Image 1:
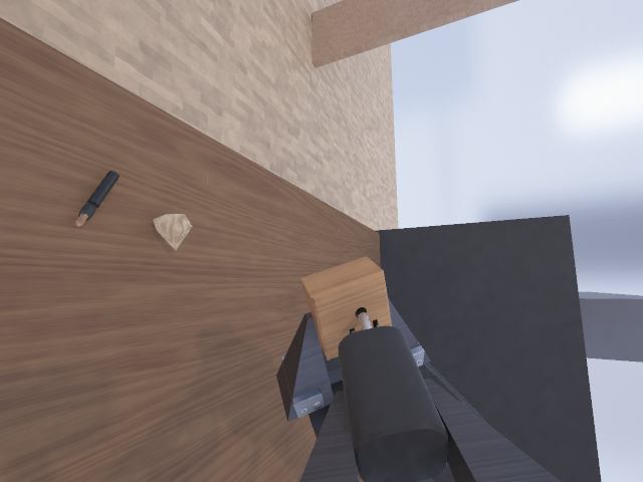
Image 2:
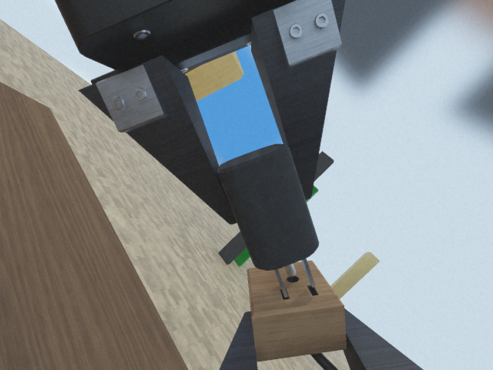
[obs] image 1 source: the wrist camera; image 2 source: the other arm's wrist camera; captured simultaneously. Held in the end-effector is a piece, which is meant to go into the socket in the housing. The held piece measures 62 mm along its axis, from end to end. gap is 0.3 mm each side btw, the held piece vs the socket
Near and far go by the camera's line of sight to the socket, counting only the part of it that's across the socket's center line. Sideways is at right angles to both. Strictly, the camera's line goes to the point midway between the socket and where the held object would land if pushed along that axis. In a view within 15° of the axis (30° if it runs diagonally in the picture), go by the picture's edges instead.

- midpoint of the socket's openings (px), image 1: (362, 322)
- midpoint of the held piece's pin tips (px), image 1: (364, 324)
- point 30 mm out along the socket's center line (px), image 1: (392, 362)
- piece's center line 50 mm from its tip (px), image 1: (392, 422)
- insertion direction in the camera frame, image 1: [-0.28, -0.31, 0.91]
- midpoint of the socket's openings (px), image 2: (295, 285)
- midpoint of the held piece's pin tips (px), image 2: (295, 281)
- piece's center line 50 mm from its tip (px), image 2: (260, 182)
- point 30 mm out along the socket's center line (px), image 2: (290, 224)
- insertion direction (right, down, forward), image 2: [0.11, 0.98, 0.14]
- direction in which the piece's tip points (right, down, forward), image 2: [0.34, 0.92, 0.21]
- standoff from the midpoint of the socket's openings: 2.2 mm
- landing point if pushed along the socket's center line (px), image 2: (295, 285)
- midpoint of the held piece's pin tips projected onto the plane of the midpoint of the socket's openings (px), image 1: (362, 322)
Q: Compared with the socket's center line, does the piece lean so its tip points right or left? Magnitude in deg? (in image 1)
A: right, 14°
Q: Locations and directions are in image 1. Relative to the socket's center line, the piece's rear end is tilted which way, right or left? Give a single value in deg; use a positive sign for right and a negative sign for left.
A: -14
